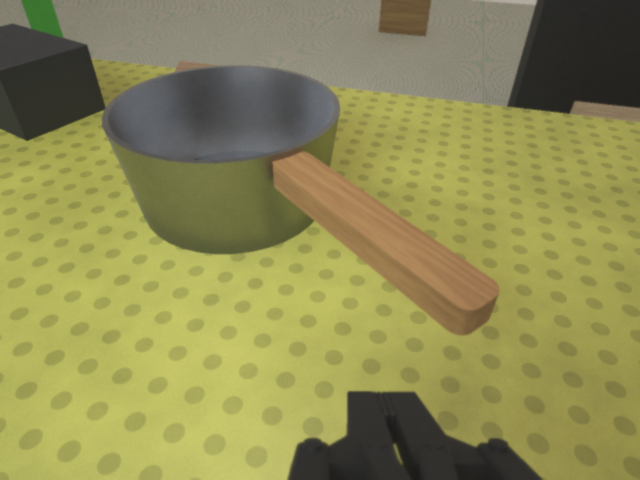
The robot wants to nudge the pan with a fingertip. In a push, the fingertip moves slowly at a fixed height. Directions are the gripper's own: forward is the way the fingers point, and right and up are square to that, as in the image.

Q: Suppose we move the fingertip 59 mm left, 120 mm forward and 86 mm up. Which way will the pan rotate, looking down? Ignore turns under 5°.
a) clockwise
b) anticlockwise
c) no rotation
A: c
